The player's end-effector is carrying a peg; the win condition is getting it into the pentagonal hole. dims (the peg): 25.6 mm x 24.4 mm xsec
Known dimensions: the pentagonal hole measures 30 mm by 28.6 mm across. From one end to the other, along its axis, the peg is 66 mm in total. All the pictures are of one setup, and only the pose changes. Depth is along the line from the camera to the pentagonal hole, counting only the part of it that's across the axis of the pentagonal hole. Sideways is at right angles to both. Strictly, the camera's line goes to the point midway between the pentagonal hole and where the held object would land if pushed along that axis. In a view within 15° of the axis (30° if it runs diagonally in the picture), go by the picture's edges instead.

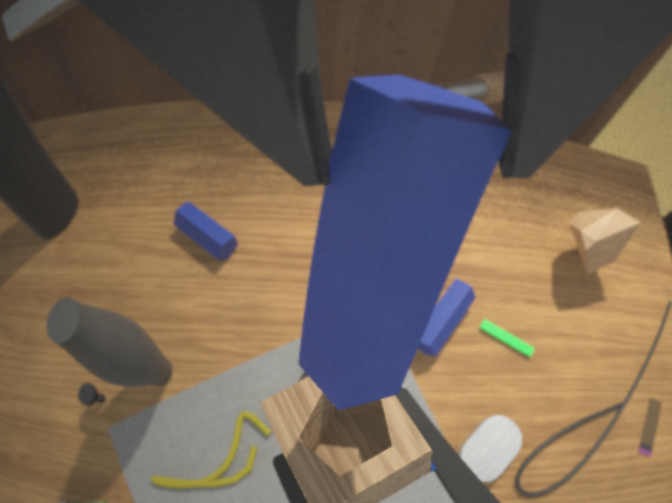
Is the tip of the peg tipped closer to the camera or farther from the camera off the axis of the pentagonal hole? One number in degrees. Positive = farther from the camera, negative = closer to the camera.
-5
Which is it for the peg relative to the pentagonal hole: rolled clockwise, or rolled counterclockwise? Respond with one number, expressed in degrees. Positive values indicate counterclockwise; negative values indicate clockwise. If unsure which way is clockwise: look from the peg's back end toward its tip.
-5
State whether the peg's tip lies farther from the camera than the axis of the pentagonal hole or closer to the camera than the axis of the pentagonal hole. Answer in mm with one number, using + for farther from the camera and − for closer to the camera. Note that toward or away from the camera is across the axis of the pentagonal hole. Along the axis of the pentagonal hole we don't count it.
1.5
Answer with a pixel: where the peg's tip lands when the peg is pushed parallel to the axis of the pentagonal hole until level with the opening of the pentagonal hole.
(367, 414)

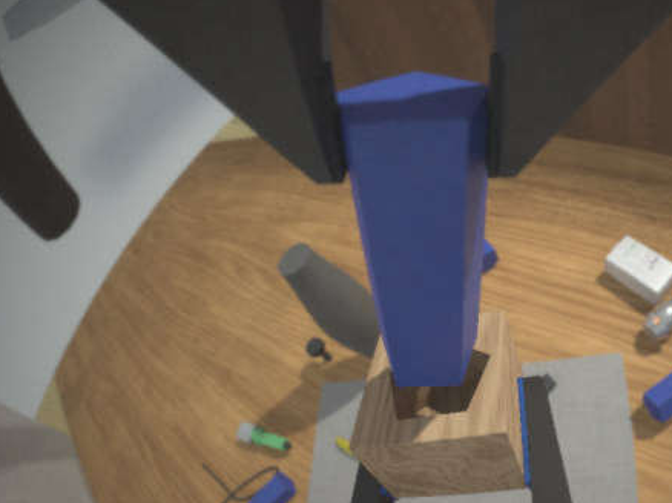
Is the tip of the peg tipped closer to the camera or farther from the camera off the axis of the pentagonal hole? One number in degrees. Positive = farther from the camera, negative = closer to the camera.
17
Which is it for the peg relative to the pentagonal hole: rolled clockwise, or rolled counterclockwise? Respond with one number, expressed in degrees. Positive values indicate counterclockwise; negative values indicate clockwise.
4
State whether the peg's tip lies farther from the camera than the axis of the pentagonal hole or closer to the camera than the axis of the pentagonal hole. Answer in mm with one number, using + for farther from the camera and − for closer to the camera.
2.9
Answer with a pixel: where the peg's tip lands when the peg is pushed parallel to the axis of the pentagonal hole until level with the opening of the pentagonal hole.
(438, 368)

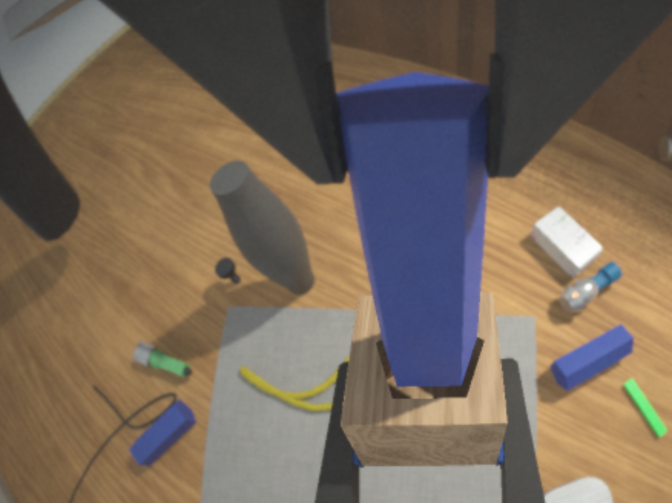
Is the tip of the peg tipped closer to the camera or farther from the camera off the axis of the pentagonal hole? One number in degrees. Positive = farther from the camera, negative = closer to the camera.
0
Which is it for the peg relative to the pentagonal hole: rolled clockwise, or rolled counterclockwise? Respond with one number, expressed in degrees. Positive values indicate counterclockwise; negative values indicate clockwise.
0
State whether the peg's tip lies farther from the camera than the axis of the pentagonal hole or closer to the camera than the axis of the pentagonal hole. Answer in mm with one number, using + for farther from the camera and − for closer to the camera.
0.0
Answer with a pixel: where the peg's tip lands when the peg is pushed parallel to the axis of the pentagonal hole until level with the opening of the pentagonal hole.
(429, 356)

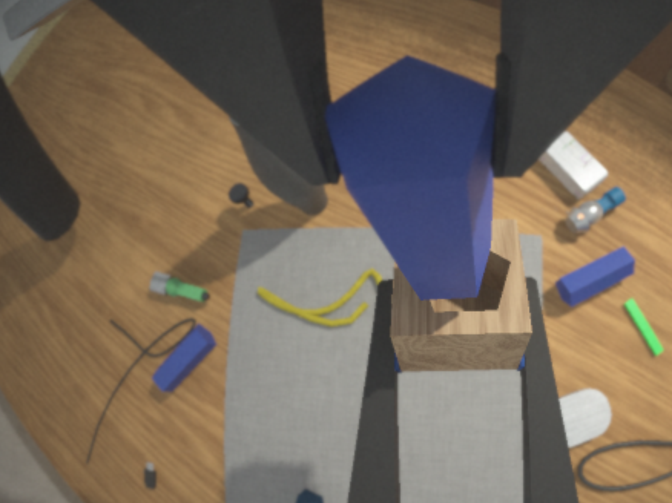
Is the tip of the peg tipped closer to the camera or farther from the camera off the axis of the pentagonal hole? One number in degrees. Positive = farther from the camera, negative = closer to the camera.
17
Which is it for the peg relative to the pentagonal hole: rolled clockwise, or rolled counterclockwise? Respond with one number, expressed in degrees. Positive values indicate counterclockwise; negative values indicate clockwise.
0
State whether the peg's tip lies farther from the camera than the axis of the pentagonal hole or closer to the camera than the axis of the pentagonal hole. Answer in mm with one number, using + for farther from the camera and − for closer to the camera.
-1.8
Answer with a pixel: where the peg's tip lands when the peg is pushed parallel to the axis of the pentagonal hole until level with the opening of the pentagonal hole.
(447, 279)

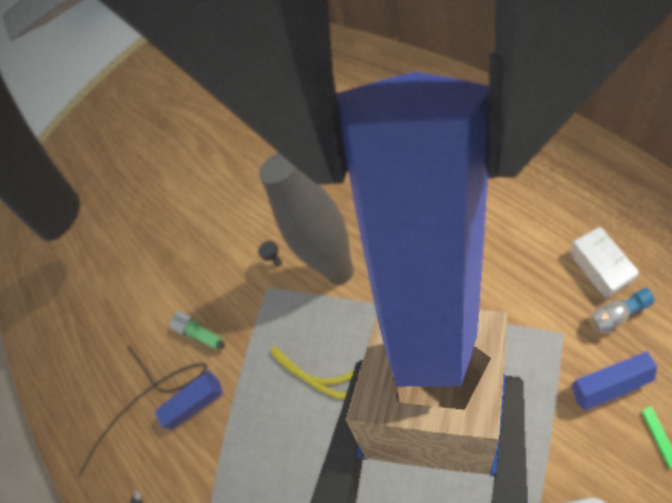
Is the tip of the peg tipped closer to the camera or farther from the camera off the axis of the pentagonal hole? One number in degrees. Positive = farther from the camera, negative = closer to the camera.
0
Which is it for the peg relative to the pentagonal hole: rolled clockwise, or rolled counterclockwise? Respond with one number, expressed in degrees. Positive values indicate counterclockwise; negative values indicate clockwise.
9
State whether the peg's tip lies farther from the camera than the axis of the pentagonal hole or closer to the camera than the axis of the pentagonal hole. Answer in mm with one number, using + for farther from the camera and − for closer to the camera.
-1.7
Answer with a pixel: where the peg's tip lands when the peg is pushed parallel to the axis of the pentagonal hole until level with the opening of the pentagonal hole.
(430, 372)

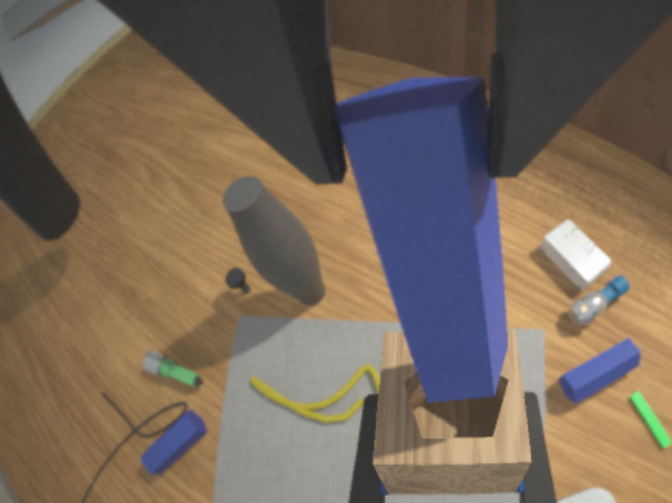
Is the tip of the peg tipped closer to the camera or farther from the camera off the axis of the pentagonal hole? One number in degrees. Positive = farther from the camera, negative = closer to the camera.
-5
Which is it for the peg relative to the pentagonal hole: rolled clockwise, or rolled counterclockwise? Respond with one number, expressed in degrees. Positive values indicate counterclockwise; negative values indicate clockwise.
0
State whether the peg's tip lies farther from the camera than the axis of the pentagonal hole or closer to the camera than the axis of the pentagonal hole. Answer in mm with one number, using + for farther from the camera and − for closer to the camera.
2.0
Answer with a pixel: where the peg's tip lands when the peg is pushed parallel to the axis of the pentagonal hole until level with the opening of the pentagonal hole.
(458, 389)
